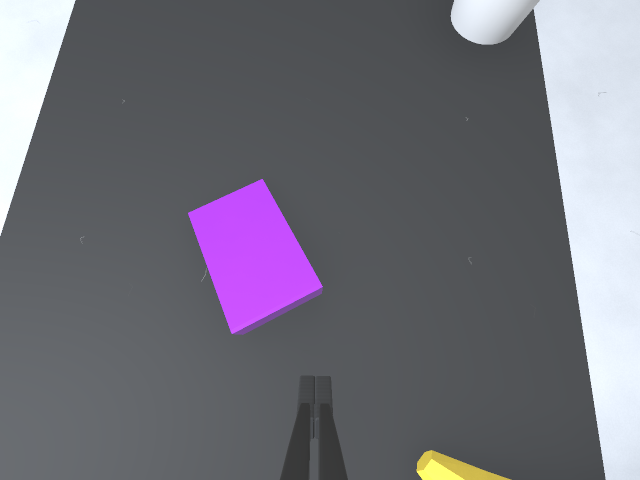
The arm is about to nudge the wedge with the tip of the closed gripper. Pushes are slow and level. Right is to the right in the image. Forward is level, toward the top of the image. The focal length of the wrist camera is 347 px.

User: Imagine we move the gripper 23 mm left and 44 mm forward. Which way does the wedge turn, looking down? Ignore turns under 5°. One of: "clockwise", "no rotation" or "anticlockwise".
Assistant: no rotation

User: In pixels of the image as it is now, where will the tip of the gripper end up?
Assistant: (271, 293)

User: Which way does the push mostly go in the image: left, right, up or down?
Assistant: up

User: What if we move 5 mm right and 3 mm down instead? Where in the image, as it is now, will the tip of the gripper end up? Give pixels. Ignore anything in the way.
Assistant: (324, 383)

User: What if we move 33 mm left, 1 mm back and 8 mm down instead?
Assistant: (250, 385)

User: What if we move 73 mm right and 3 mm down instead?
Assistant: (462, 383)

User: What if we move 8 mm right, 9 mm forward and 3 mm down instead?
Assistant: (331, 365)

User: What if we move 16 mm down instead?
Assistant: (315, 381)

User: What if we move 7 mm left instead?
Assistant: (300, 384)
